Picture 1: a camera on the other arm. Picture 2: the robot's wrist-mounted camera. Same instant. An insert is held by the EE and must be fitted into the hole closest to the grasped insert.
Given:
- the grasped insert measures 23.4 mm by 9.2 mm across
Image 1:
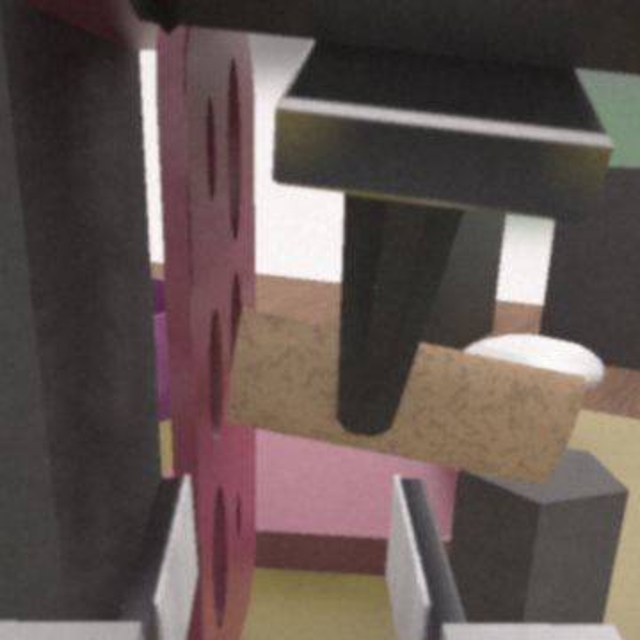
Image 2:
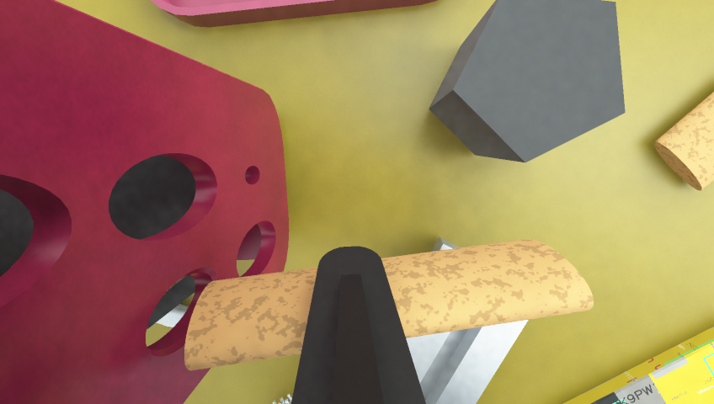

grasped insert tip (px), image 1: (234, 367)
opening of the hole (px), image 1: (216, 376)
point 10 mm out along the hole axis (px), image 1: (268, 378)
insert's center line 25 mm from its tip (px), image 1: (365, 393)
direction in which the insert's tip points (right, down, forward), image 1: [-0.98, -0.19, 0.01]
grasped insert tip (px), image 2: (205, 320)
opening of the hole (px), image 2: (188, 306)
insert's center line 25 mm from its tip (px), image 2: (350, 299)
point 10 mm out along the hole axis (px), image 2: (244, 305)
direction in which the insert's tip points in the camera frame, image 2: [-0.99, 0.12, -0.08]
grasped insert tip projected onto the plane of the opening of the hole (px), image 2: (183, 320)
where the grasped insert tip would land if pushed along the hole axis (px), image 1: (214, 366)
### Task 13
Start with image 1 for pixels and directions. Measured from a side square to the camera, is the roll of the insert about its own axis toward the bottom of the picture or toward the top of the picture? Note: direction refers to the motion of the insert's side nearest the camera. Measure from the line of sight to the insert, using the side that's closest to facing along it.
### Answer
down
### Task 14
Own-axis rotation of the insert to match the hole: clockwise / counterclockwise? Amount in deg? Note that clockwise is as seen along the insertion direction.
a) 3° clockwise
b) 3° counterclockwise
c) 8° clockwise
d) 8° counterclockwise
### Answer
c
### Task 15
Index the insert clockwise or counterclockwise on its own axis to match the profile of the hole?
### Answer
clockwise
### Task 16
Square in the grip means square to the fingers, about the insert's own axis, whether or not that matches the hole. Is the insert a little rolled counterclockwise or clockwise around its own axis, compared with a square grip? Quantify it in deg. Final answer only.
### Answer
13° clockwise
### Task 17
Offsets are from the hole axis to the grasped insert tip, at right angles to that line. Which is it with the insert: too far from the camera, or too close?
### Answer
Too close to the camera, 2.1 mm.
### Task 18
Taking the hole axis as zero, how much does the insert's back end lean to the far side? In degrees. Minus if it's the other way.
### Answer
6
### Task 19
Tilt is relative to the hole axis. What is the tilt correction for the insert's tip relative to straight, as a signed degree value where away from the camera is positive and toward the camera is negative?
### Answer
+6°
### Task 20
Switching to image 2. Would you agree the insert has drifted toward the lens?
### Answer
Yes
